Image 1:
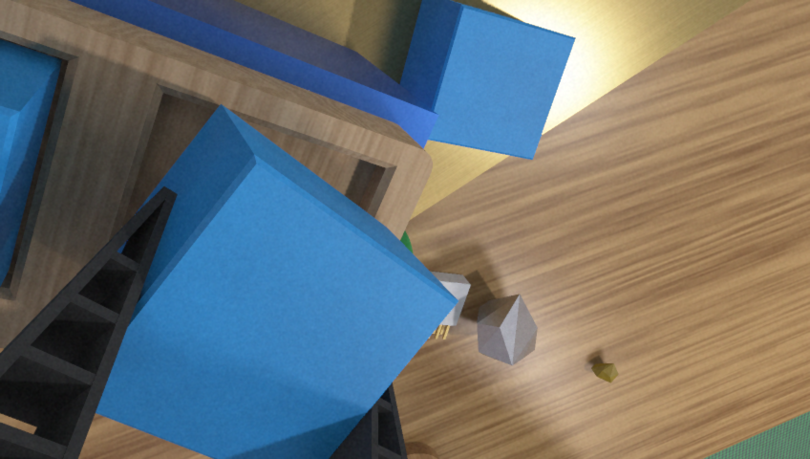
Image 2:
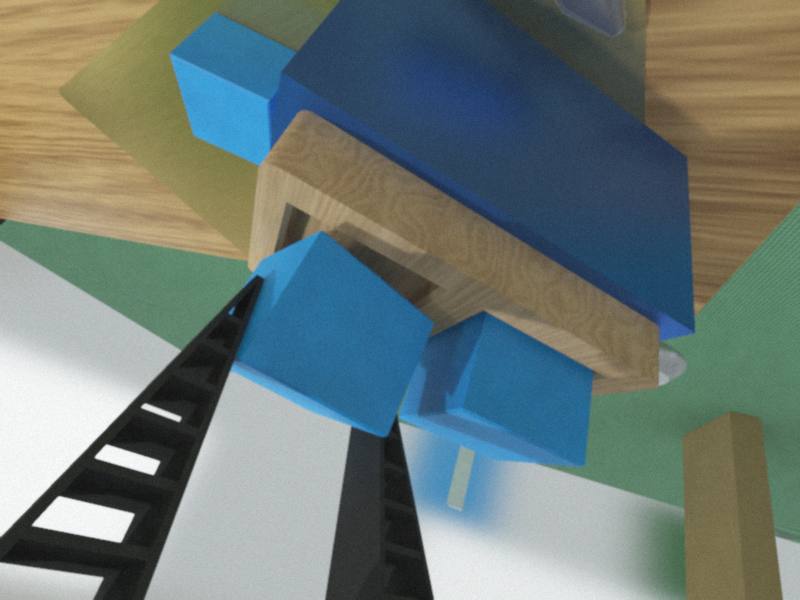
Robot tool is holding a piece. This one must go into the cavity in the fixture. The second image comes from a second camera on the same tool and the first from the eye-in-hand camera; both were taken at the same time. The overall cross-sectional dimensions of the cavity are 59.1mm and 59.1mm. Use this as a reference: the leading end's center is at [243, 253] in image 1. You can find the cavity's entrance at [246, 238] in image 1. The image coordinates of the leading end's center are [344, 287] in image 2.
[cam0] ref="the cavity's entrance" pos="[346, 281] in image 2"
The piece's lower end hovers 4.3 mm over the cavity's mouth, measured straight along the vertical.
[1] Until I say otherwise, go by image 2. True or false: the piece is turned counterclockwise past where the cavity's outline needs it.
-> False
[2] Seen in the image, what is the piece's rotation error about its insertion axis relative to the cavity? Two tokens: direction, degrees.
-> clockwise 19
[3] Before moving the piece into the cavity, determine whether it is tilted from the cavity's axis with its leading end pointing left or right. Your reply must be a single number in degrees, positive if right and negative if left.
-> 3
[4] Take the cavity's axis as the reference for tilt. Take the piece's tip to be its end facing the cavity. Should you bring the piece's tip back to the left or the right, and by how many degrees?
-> The left, 3°
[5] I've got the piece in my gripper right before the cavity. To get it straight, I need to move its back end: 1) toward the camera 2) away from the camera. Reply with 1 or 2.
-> 1
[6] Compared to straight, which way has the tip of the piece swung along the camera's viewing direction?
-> Toward the camera
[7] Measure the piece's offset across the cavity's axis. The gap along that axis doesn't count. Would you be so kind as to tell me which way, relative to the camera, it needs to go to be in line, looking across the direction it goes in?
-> Away from the camera
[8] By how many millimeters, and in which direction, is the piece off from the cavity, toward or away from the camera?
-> 2.6 mm toward the camera
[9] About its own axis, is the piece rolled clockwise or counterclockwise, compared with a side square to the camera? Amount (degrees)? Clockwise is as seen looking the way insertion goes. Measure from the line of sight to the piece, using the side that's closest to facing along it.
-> clockwise, 23 degrees
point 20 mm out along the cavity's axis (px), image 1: [253, 274]
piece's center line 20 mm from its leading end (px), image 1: [257, 288]
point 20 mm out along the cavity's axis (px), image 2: [327, 322]
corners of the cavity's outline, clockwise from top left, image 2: [291, 208], [440, 289], [383, 329], [272, 275]
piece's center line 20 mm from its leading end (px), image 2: [321, 330]
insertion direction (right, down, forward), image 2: [0.32, -0.83, 0.45]
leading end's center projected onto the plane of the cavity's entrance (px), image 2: [348, 279]
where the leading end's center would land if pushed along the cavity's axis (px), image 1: [242, 246]
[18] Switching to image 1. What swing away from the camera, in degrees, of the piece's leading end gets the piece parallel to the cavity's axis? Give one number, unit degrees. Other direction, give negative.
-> -3
